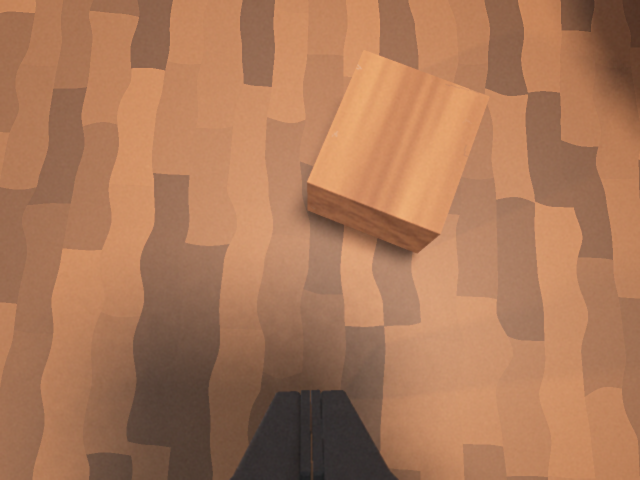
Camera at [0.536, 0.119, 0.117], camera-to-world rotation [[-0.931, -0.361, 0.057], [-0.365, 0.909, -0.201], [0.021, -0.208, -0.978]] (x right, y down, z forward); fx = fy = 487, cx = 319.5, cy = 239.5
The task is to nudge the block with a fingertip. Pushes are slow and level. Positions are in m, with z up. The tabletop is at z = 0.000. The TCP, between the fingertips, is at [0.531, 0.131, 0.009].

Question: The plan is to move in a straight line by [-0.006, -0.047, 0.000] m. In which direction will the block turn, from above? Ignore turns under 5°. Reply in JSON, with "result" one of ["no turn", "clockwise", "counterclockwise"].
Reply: {"result": "counterclockwise"}

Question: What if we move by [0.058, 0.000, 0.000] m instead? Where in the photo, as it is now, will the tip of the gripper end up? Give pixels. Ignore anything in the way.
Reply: [62, 307]

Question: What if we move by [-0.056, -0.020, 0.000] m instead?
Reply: [591, 418]
